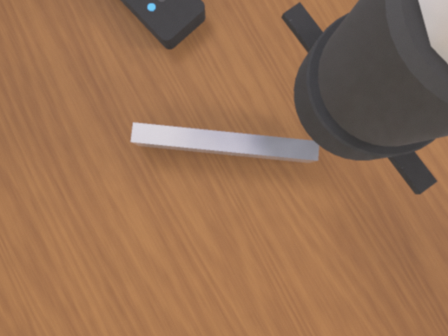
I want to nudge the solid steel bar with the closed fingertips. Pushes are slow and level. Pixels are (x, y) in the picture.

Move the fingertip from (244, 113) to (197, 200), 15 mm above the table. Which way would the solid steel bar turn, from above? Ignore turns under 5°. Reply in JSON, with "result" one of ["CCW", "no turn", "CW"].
{"result": "CW"}
